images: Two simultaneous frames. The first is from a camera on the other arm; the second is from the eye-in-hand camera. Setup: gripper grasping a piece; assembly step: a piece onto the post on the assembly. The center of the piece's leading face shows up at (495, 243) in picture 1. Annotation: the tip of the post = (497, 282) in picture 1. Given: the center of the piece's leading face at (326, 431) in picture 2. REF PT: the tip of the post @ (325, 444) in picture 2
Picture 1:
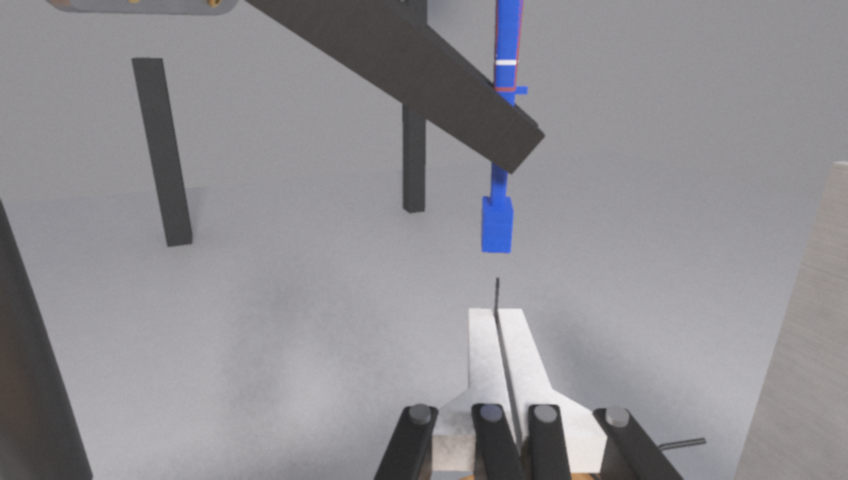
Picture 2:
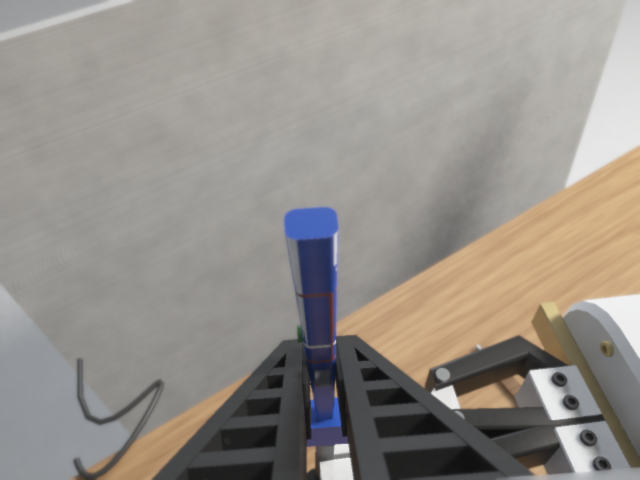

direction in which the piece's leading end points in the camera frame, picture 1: [0.01, 0.91, 0.41]
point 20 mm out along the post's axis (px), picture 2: (327, 413)
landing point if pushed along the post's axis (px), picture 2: (325, 449)

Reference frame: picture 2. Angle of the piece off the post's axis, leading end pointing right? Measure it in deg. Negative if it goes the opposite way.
3

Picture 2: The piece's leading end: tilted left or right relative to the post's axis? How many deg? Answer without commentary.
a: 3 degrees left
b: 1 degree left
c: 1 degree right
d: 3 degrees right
d
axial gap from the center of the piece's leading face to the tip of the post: 12.3 mm
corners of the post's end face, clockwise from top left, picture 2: (315, 443), (334, 443), (334, 446), (315, 446)

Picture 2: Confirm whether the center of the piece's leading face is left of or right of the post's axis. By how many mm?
right, 0.1 mm
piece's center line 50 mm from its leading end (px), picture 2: (318, 324)
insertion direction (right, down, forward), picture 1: [0.01, 0.89, 0.46]
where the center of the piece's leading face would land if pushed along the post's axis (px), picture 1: (492, 282)

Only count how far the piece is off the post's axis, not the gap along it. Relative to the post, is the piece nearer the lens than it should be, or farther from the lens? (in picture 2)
Nearer
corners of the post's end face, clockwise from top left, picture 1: (496, 277), (499, 277), (499, 288), (495, 287)

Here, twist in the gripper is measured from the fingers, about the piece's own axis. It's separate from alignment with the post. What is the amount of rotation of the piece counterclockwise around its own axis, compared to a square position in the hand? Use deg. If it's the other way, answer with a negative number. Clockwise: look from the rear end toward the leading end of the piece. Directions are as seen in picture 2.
0
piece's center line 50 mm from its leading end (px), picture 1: (506, 44)
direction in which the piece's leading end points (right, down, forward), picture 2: [0.04, 0.69, 0.72]

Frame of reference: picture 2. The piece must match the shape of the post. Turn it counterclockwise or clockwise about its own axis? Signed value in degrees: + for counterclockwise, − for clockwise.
-3

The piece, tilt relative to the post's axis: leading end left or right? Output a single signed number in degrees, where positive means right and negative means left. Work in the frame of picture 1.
0

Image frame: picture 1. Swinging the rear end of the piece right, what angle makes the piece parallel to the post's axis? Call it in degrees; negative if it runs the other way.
0
